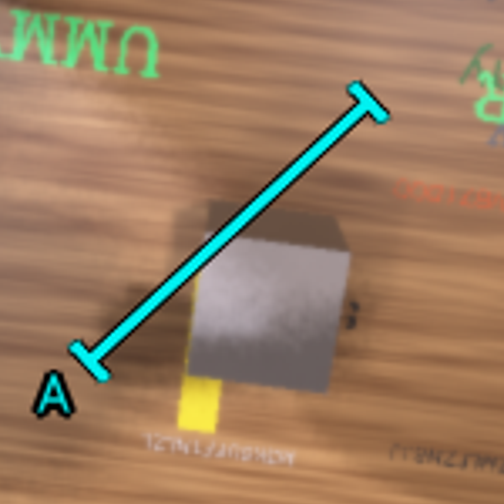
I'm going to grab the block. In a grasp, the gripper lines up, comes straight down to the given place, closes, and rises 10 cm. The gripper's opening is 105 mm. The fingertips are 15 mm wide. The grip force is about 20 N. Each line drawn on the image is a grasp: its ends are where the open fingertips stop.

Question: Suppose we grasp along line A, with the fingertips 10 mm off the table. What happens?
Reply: It slips out as the fingers close.
